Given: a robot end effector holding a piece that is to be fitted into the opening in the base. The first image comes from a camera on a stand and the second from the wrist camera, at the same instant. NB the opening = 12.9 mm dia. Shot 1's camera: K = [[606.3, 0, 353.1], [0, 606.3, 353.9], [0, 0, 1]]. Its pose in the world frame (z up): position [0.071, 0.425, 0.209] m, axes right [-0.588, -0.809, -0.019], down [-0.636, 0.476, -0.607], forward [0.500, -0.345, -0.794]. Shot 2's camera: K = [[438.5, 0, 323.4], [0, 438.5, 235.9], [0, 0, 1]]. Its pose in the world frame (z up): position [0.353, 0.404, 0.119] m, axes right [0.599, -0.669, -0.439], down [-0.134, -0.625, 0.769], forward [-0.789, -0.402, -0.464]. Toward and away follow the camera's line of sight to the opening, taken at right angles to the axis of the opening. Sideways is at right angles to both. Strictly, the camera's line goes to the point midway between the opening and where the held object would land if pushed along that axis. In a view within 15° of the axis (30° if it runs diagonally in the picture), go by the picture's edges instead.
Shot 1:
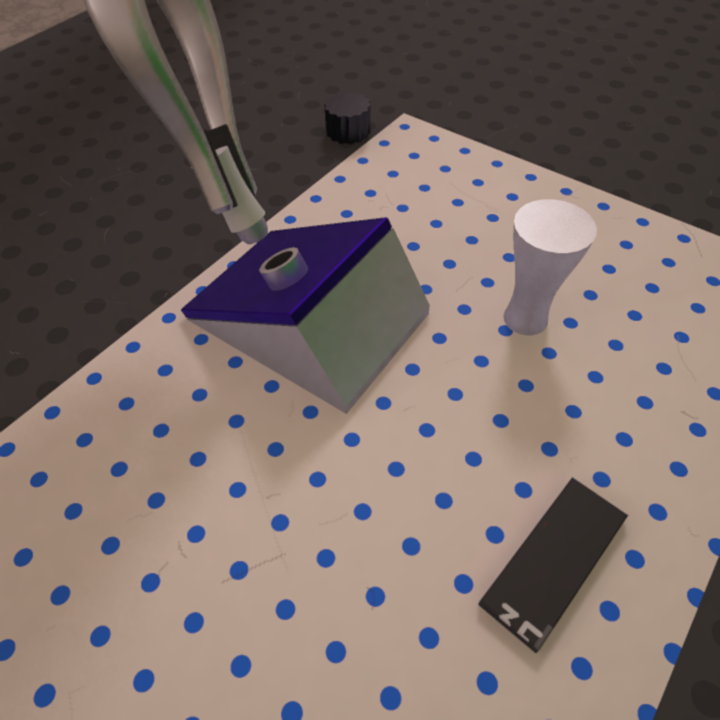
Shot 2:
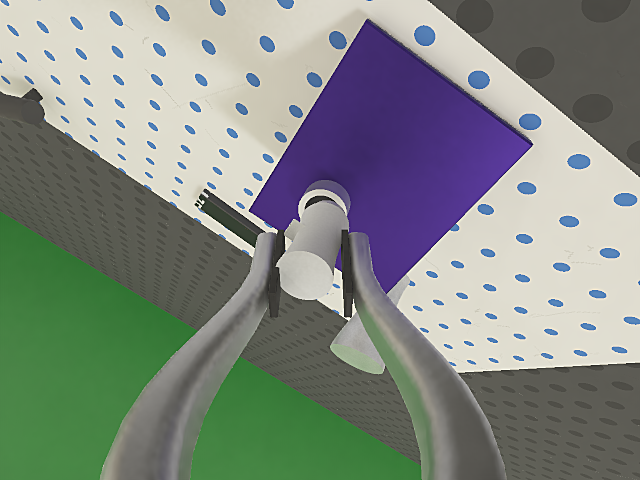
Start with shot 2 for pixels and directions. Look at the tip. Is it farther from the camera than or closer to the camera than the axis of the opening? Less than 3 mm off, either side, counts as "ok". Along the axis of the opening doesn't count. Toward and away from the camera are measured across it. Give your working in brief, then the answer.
Shot 2: tip at x=329, y=213, opening at x=322, y=212
Shot 1: tip at x=257, y=237, opening at x=278, y=260
Let g be the gap along the axis, d the offset away from shot 2's camera, and s the offset to the right in shot 2
s ≈ 2.4 mm
In shot 2 it looks -0.5 mm out along the axis: 0.49 g + 0.87 d - 0.01 s = -0.5
In shot 1 it looks 11.7 mm out along the axis: 0.95 g - 0.23 d + 0.22 s = 11.7
Solving: g = 10.2 mm, d = -6.3 mm
Final answer: Closer

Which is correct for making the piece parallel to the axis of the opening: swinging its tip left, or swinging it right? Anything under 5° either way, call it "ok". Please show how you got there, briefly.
Tip at x=329, y=213
30 mm back along its center line: x=308, y=265
If it were straight, that would be at x=307, y=264
The difference has a component of 0.8 px right
At about 3.77 px/mm, that's 0.8 / 3.77 = 0.2 mm
Its tail end leans asin(0.2 / 30) = 0° that way
Final answer: ok

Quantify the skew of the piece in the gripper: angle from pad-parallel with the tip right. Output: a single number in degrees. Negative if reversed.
11

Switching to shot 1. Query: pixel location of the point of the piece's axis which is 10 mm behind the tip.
x=244, y=215

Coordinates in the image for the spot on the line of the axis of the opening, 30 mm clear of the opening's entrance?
x=238, y=193

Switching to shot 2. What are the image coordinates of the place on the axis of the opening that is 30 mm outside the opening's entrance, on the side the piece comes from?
x=301, y=257

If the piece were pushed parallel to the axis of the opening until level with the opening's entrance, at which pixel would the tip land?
x=334, y=200

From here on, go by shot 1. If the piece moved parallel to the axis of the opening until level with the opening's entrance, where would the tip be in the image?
x=270, y=259
